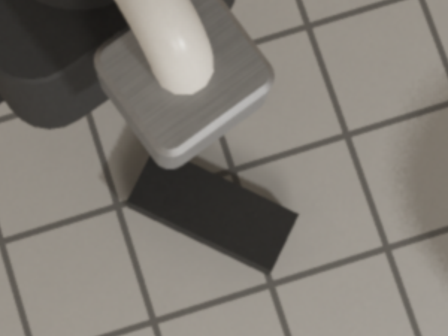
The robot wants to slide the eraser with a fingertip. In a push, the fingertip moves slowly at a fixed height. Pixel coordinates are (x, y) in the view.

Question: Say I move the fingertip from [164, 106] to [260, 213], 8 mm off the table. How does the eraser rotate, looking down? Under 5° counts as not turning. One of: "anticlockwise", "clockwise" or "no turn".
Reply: clockwise
